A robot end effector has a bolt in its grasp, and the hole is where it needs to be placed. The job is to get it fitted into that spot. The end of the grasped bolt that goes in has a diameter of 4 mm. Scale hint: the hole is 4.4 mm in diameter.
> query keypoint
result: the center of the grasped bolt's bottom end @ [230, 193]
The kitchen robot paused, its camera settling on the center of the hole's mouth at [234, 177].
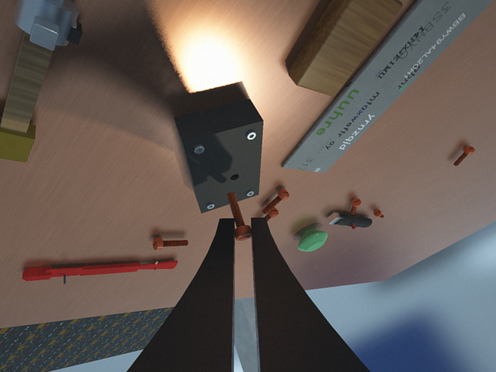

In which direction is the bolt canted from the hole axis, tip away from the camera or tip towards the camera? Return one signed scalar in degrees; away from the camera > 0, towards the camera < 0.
-2
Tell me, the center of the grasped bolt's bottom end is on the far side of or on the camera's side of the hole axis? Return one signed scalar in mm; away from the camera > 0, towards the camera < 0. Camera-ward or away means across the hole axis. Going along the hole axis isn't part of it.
2.6
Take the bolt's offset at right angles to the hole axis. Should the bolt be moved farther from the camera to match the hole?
No
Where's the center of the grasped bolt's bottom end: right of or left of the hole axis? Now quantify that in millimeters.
left, 5.0 mm
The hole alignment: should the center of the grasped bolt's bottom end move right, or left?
right
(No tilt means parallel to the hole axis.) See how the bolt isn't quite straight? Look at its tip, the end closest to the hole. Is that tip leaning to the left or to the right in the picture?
Right
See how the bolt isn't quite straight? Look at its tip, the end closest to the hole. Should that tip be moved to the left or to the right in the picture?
Left
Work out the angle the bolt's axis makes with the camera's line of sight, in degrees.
60°
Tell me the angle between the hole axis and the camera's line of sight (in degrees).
55°
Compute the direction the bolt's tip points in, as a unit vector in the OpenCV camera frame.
[-0.29, -0.81, 0.51]
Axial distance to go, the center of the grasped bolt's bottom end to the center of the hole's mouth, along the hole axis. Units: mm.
6.0 mm
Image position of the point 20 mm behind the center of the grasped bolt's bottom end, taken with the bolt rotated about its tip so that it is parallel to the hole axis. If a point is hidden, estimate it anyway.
[245, 229]
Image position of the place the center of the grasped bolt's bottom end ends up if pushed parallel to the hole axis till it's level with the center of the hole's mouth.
[226, 184]
